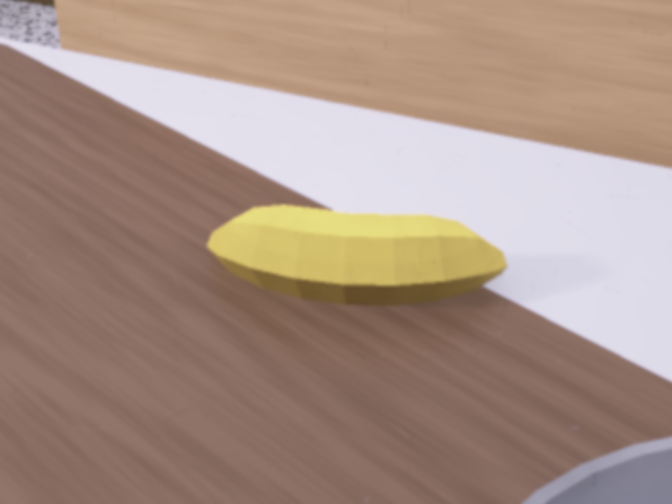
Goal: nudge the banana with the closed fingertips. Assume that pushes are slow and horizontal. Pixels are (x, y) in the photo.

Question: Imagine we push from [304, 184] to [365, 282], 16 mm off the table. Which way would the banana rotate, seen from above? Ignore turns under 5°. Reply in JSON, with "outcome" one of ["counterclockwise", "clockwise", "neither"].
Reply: {"outcome": "counterclockwise"}
